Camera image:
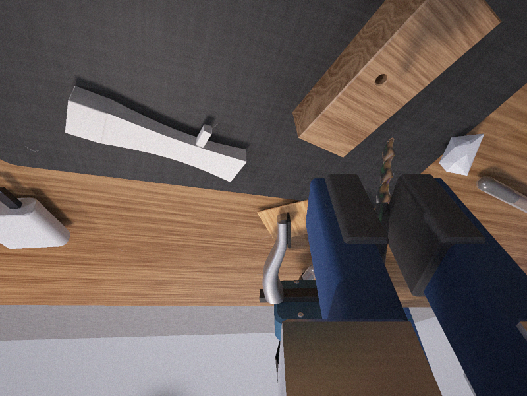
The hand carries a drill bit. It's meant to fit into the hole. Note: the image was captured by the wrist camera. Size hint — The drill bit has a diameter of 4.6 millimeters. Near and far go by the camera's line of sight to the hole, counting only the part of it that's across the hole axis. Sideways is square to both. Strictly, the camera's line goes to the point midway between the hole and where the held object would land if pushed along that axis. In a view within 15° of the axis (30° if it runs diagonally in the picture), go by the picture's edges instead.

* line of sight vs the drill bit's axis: 36.2 degrees
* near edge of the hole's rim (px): (379, 75)
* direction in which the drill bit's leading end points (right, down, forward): [0.34, -0.73, 0.60]
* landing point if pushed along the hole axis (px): (369, 98)
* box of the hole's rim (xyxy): [375, 74, 387, 85]

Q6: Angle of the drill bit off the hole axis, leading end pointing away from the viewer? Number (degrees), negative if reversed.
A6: 20.0

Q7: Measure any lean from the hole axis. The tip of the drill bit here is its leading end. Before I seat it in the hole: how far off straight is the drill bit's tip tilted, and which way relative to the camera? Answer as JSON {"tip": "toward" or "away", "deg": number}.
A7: {"tip": "away", "deg": 20.0}
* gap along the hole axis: 27.1 mm
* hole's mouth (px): (381, 79)
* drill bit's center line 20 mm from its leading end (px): (386, 177)

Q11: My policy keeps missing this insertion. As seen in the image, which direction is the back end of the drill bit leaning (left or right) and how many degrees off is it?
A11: Left, 16.3 degrees

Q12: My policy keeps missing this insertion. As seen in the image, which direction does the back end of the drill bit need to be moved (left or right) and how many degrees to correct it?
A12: Right, 16.3 degrees
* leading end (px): (390, 142)
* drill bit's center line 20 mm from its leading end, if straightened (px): (410, 182)

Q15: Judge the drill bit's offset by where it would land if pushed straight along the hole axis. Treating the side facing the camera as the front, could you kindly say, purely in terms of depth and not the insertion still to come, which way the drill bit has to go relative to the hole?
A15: Toward the front

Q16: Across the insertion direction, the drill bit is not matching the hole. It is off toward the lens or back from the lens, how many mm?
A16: Back from the lens, 5.6 mm.

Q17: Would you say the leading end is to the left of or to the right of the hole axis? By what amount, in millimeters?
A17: left, 7.5 mm
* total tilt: 25.6 degrees
